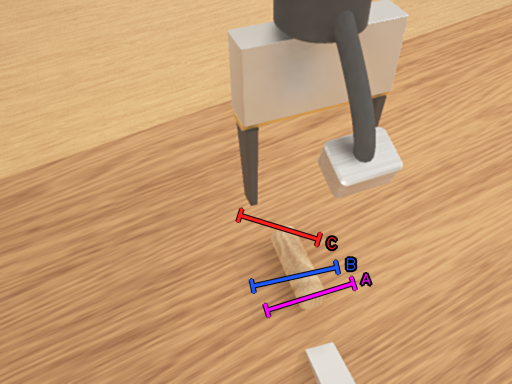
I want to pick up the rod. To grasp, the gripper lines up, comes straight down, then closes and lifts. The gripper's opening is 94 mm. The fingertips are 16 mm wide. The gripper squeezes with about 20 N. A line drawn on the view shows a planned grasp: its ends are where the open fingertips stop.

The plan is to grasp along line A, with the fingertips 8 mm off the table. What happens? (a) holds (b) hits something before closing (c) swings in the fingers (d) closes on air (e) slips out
a
